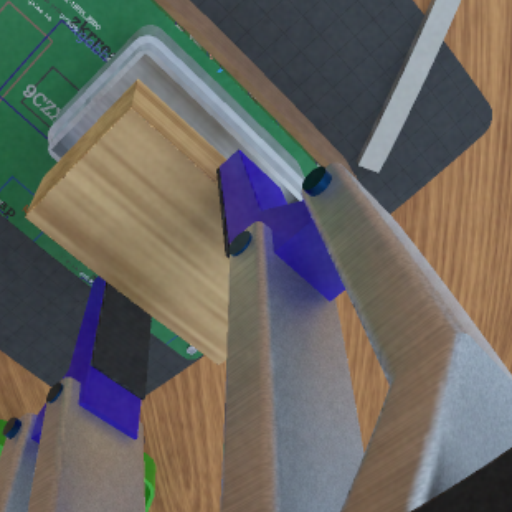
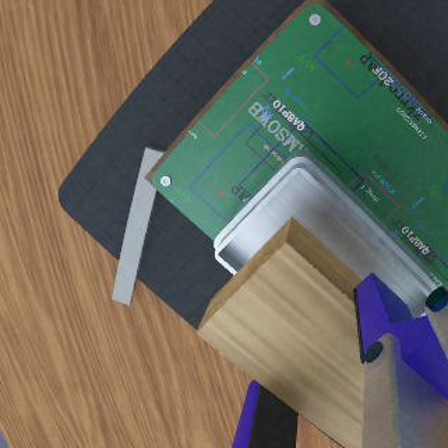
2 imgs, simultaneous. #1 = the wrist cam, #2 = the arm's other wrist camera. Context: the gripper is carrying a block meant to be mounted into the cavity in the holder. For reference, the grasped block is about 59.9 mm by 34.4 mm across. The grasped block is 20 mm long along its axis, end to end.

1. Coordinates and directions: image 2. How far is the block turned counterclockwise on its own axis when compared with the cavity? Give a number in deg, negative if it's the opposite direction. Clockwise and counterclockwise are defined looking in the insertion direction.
1
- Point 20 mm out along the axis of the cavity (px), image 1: (179, 212)
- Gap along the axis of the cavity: 25.0 mm
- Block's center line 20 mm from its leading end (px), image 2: (326, 363)
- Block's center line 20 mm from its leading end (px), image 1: (180, 252)
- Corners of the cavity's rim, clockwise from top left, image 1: (145, 53), (304, 205), (209, 284), (51, 149)
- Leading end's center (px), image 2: (327, 325)
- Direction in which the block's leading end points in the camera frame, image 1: [0.02, -0.38, 0.92]
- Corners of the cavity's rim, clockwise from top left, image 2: (298, 170), (434, 303), (352, 372), (217, 254)
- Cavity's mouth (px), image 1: (180, 178)
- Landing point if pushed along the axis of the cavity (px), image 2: (327, 289)
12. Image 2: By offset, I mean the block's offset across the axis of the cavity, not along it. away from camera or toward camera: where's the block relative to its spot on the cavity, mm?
away from camera, 3.7 mm
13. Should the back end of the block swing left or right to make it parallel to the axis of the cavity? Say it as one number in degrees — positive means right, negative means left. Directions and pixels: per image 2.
0
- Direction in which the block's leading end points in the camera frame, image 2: [0.02, -0.39, 0.92]
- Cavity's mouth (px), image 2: (328, 279)
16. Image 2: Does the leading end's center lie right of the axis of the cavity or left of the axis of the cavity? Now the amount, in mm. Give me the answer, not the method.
Left, 0.2 mm
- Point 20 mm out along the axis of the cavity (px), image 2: (328, 306)
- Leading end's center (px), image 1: (180, 209)
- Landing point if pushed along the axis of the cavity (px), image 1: (181, 167)
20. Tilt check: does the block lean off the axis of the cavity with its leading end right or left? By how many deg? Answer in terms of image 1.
0°
